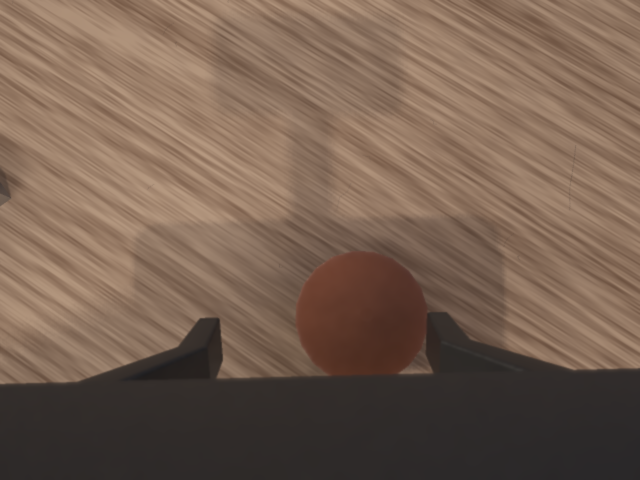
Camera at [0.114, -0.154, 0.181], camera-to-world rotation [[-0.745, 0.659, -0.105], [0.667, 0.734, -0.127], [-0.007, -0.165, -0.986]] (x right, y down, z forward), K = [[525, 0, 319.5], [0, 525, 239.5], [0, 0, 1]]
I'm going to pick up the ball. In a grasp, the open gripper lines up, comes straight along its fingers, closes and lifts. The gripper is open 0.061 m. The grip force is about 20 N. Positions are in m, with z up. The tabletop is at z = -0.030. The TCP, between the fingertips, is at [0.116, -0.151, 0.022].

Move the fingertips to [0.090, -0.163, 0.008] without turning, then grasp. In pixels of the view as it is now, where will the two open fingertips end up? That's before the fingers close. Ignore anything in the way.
[265, 258] and [449, 253]

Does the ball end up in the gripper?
No.

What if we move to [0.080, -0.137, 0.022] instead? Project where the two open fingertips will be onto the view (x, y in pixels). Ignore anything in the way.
[343, 293] and [546, 288]
